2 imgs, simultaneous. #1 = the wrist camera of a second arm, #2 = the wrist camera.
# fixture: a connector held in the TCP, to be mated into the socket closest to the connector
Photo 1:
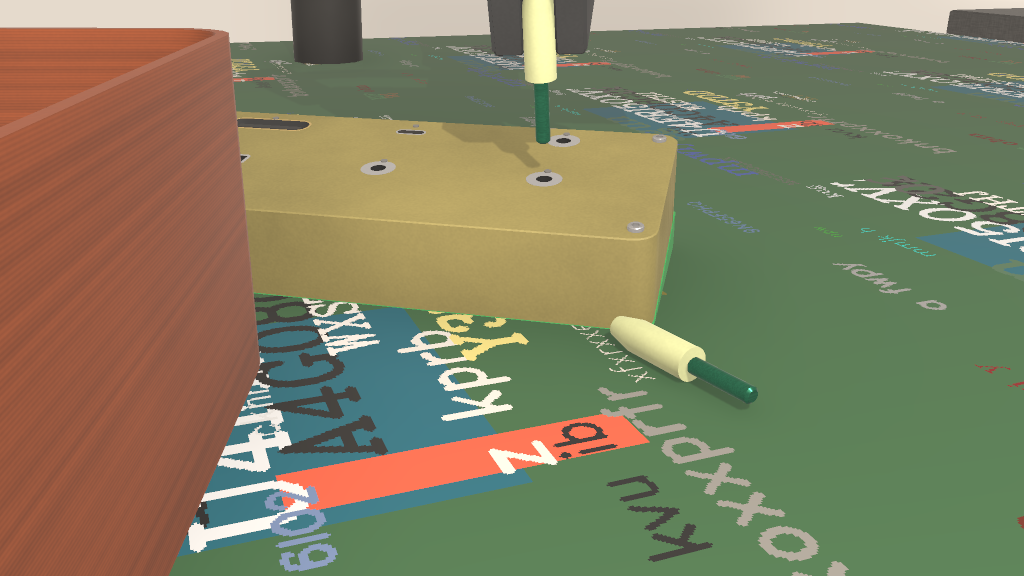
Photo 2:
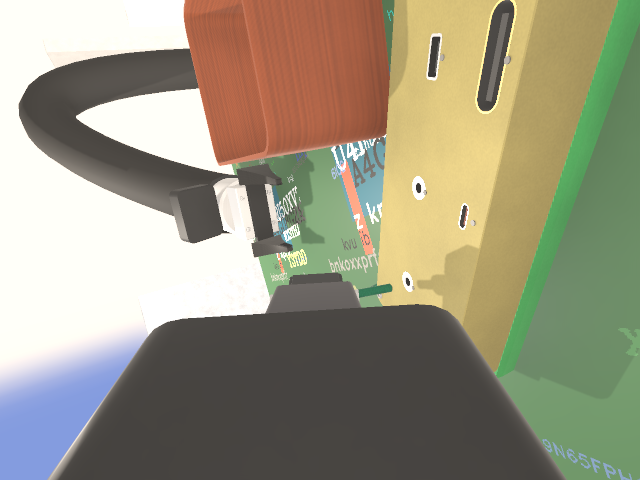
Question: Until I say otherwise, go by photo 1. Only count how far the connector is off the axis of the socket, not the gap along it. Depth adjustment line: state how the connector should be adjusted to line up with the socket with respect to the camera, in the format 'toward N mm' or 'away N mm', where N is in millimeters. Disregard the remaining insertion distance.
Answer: toward 2 mm
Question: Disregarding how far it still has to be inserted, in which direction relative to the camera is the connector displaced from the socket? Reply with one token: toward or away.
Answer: away
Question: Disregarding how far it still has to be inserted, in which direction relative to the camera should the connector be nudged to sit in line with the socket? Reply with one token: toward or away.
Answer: toward
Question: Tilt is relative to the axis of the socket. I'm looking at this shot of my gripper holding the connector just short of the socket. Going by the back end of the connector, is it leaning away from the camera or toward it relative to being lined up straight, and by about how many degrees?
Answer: Toward the camera, 2°
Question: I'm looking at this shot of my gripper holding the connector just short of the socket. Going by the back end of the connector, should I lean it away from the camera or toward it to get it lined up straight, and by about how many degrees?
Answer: Away from the camera, 2°
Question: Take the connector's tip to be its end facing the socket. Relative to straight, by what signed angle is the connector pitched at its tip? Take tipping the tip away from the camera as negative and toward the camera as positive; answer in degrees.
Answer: -2°
